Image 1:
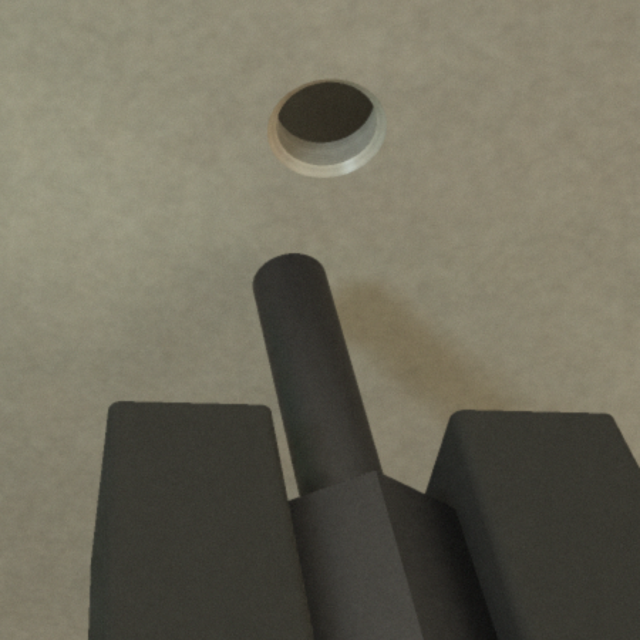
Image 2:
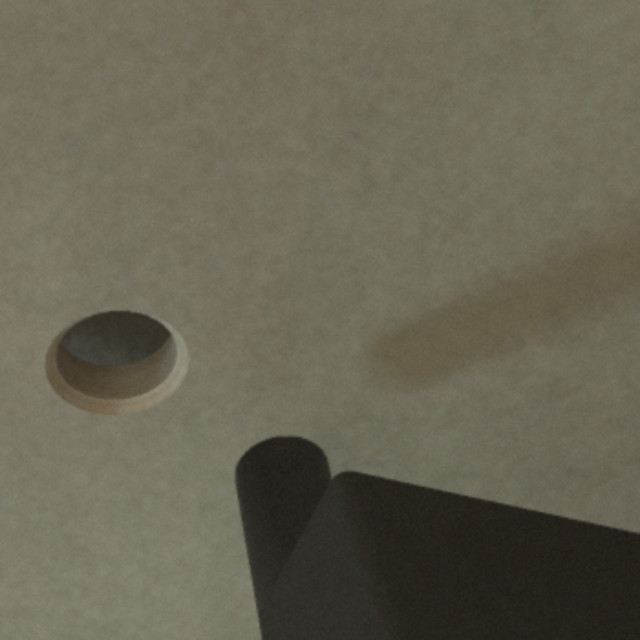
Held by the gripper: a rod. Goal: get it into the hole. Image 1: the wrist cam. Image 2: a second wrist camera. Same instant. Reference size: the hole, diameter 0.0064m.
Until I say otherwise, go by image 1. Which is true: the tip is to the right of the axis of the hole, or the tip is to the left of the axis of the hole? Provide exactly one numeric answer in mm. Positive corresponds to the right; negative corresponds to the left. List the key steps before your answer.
Tip at [289, 282], hole at [326, 129]
Gap along the axis ≈ 4.5 mm
Pushed straight in, it lands at [287, 241]
Its miss has a component of 45.4 px to the left
Scale that way ≈ 15.39 px/mm
Offset = 45.4 / 15.39 = 2.9 mm
Answer: -2.9
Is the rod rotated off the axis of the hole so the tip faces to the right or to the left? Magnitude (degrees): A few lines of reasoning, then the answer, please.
Tip at [289, 282]
20 mm back along its center line: [344, 499]
If it were straight, that would be at [298, 501]
The difference has a component of 46.7 px to the right
At about 18.03 px/mm, that's 46.7 / 18.03 = 2.6 mm
Its back end leans asin(2.6 / 20) = 7° that way, so its tip points to the left
Answer: left, 7°
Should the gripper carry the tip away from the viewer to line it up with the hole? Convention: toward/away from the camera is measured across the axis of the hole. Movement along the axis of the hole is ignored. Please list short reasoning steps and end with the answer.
Image 1: tip at [289, 282], hole at [326, 129]
Image 2: tip at [281, 472], hole at [116, 363]
Let g be the gap along the axis, d the offset away from image 1's camera, and s the offset to the right in image 1
s ≈ -2.9 mm
In image 1 it looks 9.8 mm out along the axis: 0.55 g + 0.83 d + 0.02 s = 9.8
In image 2 it looks 8.2 mm across the axis (right is positive): 0.99 d + 0.17 s = 8.2
Solving: g = 4.7 mm, d = 8.8 mm
Answer: no
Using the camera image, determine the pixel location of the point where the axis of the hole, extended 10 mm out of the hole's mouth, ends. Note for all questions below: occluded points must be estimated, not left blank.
[333, 221]
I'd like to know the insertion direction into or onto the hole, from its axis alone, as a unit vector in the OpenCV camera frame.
[0.14, -0.67, 0.73]
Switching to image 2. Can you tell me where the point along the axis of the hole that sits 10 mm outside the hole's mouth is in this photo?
[124, 501]
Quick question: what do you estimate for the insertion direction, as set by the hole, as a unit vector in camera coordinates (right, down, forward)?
[0.05, -0.75, 0.66]
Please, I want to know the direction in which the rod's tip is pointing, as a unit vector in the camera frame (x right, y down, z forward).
[0.04, -0.66, 0.75]
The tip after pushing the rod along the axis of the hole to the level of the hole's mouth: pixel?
[273, 412]
